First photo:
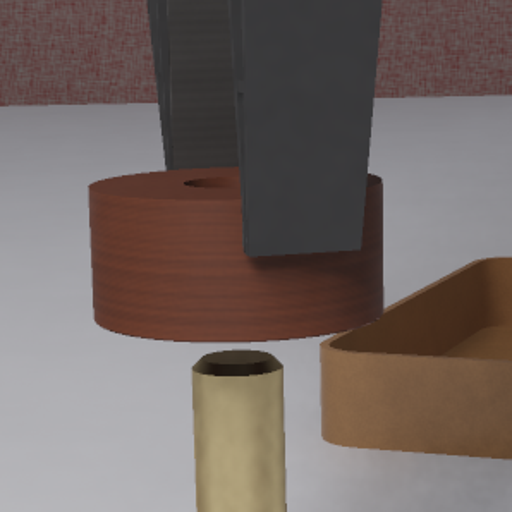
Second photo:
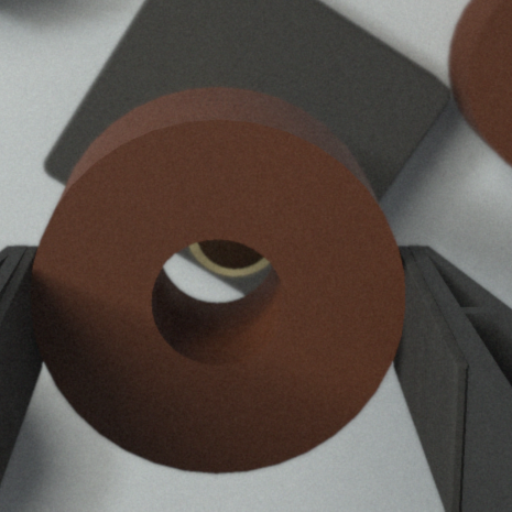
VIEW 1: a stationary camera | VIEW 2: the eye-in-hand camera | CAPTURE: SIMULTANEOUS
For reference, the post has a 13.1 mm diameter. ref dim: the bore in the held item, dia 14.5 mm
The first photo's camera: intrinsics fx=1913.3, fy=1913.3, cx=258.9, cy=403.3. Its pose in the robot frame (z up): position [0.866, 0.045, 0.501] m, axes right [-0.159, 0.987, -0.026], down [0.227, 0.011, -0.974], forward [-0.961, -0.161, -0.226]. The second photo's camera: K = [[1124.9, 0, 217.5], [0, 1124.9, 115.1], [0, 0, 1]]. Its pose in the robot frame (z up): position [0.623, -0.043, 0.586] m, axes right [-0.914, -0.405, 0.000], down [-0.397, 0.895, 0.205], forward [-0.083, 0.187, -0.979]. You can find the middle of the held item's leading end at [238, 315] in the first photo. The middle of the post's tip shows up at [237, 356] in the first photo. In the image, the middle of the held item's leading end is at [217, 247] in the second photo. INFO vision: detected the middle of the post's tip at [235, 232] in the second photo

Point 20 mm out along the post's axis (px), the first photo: [232, 217]
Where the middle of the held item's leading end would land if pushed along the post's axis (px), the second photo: [217, 231]
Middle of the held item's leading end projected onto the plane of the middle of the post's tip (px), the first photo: [240, 360]

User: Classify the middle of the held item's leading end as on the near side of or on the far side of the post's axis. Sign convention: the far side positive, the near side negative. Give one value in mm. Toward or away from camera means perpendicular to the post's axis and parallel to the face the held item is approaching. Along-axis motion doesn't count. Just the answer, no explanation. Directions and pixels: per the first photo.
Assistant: -2
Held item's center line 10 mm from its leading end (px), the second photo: [217, 275]
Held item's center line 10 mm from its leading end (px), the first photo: [237, 244]

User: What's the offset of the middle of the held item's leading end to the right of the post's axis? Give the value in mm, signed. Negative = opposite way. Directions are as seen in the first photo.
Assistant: 0

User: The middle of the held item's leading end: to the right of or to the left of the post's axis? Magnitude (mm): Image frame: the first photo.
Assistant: 0 mm
